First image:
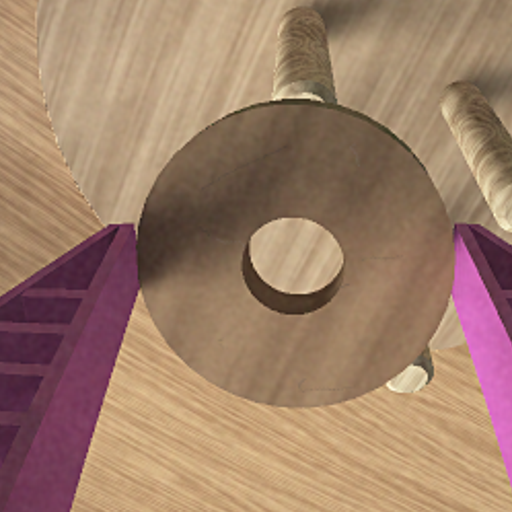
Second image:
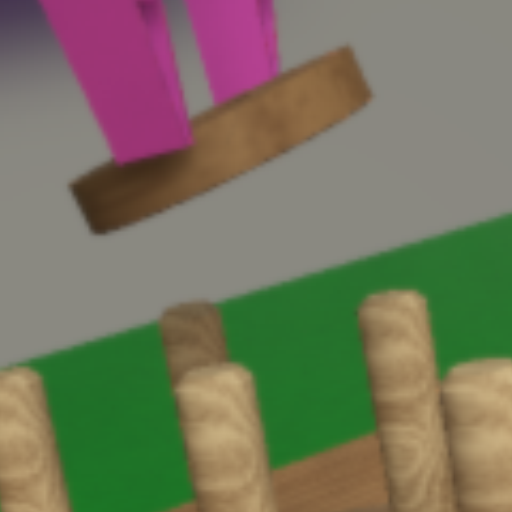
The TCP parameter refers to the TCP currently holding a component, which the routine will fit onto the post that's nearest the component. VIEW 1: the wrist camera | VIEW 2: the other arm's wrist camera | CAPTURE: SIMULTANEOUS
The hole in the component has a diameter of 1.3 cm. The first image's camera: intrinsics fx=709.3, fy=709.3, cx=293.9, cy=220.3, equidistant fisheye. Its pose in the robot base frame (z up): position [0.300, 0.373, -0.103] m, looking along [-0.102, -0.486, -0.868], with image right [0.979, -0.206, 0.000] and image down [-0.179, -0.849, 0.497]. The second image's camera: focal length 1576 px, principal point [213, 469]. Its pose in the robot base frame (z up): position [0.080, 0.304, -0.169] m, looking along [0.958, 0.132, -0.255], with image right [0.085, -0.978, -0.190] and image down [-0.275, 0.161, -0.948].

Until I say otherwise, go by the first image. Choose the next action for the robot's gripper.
Swing the component's back end 3.9 degrees right and 14.4 degrees away from the camera, pivoting on its leading end. Shift the component 2 mm right and 9 mm towards the camera. Then slide it straight on.
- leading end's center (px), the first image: [297, 249]
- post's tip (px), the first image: [305, 115]
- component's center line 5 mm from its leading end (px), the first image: [294, 261]
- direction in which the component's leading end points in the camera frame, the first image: [0.07, -0.27, 0.96]
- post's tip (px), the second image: [211, 370]
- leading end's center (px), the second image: [231, 166]
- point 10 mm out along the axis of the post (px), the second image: [197, 300]
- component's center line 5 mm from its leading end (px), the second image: [215, 131]
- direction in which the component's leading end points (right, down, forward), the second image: [0.44, 0.87, 0.23]
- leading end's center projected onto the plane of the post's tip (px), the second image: [269, 365]
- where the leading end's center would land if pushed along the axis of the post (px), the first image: [296, 163]
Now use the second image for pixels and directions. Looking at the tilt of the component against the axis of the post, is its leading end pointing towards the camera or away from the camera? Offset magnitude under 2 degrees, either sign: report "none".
none
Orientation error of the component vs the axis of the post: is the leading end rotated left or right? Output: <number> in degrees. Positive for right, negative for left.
14.9
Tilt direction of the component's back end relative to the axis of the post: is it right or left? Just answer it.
left
